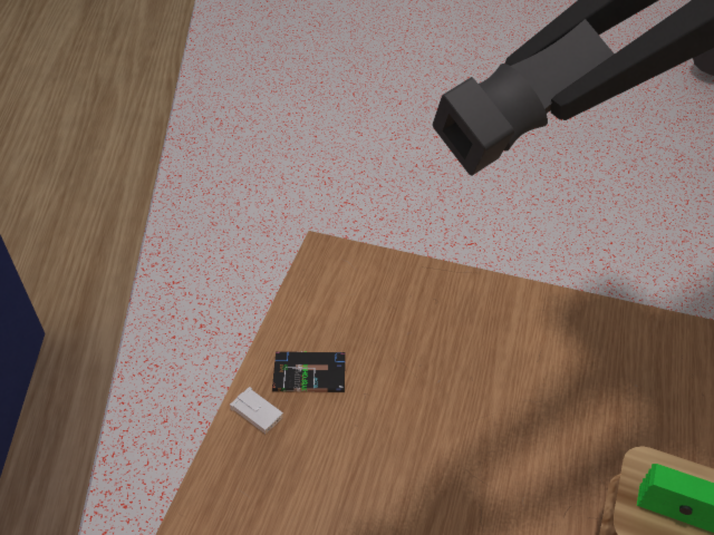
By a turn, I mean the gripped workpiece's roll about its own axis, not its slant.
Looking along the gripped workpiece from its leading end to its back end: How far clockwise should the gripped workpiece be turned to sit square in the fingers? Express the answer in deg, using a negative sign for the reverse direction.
-22.5
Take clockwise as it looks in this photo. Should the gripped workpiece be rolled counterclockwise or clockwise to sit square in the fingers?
counterclockwise
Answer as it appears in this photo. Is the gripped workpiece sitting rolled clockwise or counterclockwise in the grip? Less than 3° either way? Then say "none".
clockwise
